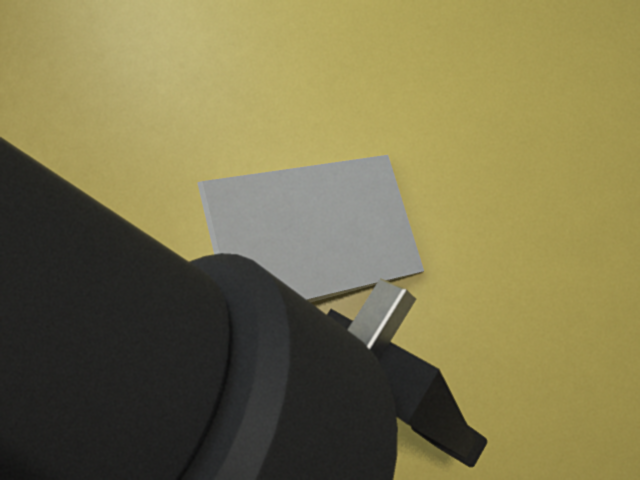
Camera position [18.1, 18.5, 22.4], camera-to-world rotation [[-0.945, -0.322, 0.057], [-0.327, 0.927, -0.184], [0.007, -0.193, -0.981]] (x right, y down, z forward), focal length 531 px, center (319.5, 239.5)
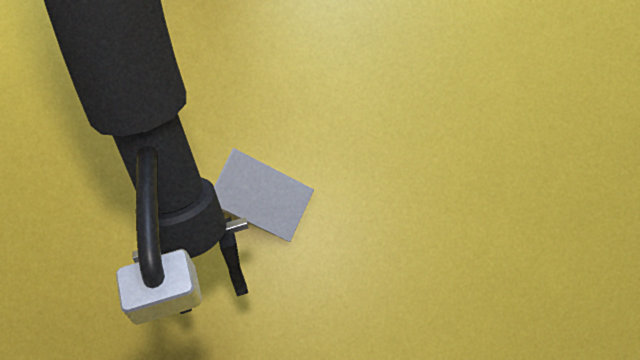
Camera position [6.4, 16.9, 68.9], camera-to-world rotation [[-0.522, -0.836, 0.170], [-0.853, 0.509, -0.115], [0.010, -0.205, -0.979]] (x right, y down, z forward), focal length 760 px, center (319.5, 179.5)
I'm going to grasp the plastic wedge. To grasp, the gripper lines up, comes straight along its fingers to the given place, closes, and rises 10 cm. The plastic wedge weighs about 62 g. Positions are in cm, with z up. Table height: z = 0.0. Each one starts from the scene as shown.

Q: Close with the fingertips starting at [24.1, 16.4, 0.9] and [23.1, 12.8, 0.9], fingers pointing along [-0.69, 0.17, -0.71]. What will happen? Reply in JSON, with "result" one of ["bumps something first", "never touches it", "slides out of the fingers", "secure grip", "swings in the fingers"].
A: {"result": "slides out of the fingers"}

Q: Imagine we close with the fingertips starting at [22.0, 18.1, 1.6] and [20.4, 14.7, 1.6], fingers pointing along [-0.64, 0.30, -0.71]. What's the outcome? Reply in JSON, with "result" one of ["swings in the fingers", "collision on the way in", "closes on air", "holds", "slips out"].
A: {"result": "collision on the way in"}
